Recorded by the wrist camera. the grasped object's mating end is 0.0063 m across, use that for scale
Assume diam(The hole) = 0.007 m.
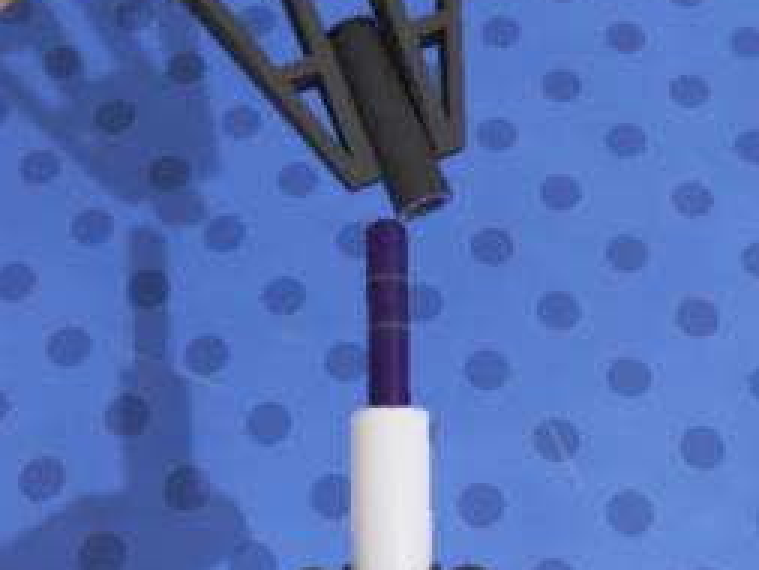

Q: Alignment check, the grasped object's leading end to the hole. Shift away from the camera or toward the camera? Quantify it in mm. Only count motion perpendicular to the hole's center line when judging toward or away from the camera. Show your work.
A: Tip at (386, 223), hole at (425, 207)
Gap along the axis ≈ 1.1 mm
Pushed straight in, it lands at (383, 217)
Its miss has a component of 7.5 px toward the camera
Scale that way ≈ 1.98 px/mm
Offset = 7.5 / 1.98 = 3.8 mm
Answer: 3.8 mm away

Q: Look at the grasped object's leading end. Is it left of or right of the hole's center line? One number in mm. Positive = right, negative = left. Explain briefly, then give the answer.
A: Tip at (386, 223), hole at (425, 207)
Gap along the axis ≈ 1.1 mm
Pushed straight in, it lands at (383, 217)
Its miss has a component of 42.2 px left
Scale that way ≈ 6.42 px/mm
Offset = 42.2 / 6.42 = 6.6 mm
Answer: -6.6

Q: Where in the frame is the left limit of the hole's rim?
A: (405, 216)

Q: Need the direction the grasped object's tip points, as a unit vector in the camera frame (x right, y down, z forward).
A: [-0.02, -0.96, 0.27]

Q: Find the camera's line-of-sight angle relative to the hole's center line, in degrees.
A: 72

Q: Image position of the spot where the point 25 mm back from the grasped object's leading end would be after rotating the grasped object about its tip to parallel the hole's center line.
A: (449, 369)
